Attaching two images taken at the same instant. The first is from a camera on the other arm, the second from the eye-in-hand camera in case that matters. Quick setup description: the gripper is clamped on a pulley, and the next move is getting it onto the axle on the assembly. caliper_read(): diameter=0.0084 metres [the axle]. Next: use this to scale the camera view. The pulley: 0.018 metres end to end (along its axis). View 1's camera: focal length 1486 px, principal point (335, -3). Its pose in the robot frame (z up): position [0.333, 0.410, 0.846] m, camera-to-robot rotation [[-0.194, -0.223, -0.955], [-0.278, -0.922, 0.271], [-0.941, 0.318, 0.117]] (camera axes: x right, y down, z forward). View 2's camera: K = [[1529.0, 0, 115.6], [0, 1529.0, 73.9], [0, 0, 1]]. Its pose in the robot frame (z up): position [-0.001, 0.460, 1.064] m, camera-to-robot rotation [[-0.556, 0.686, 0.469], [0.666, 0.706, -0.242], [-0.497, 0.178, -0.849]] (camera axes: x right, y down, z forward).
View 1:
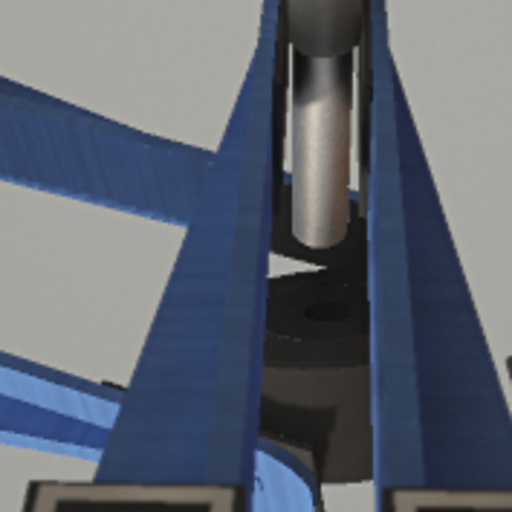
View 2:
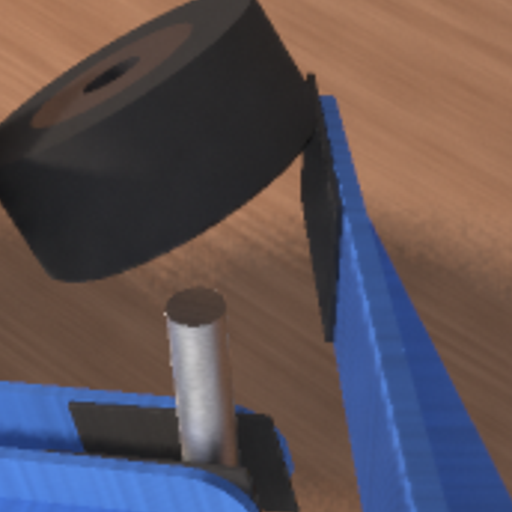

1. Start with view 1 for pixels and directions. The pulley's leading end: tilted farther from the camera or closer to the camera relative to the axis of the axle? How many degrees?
Farther, 30°
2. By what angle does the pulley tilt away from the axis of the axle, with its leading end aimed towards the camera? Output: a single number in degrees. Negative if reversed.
-30
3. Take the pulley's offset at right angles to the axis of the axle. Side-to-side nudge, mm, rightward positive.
-2 mm
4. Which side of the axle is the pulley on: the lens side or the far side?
the lens side
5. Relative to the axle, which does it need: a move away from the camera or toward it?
away
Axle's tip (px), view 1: (319, 226)
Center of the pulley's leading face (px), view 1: (331, 311)
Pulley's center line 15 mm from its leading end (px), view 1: (336, 401)
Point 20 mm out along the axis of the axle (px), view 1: (317, 313)
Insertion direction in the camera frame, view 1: [0.02, -0.78, -0.62]
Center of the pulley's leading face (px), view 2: (183, 189)
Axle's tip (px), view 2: (195, 306)
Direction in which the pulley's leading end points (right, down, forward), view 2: [0.52, 0.83, 0.19]
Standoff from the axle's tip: 18 mm
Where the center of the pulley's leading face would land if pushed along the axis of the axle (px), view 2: (194, 296)
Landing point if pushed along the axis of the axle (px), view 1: (333, 231)
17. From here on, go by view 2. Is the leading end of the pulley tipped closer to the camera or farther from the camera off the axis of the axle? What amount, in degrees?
Closer, 18°
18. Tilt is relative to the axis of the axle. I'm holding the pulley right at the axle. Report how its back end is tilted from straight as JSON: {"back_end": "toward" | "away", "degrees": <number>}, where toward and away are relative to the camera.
{"back_end": "away", "degrees": 18}
